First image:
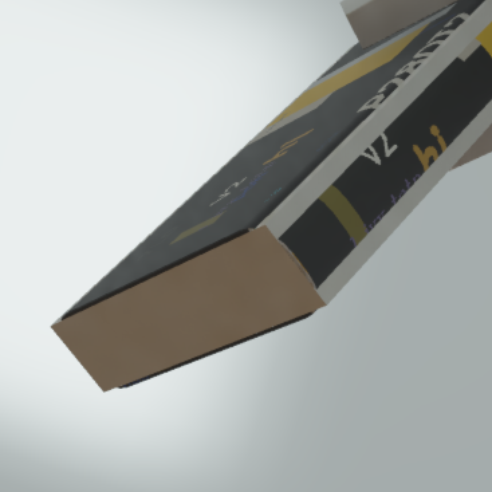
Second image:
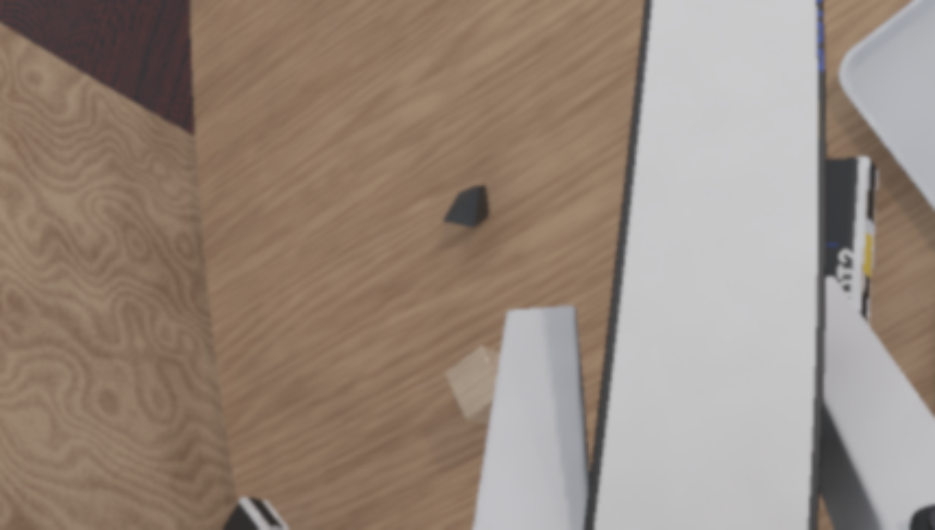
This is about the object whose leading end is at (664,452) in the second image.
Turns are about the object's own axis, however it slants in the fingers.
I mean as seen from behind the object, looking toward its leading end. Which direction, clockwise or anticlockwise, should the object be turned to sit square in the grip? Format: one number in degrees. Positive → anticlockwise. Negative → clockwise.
11.7
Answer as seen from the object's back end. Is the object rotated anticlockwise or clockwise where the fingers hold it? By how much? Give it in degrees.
11.7° clockwise
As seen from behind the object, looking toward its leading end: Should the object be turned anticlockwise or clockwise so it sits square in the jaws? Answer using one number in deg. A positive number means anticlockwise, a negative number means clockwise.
11.7
